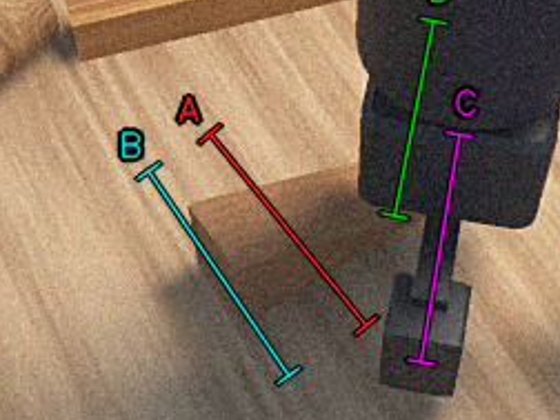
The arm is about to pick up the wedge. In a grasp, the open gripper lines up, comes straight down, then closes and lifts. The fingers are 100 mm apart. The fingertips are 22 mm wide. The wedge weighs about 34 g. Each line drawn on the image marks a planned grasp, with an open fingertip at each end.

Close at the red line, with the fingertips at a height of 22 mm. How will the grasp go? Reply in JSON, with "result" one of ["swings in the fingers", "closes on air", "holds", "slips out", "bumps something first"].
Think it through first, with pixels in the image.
Open fingertips: (209, 133) and (366, 325)
Way in: clear.
The fingers overlap it by 10 mm from their tips.
Width at the pads: 31 mm
Once gripped, the pads press on it head-on.
Weight: about 34 g
Center of mass: (286, 235), 1 mm horizontally from the middle of where it's gripped
The pads can hold that.
Answer: {"result": "holds"}
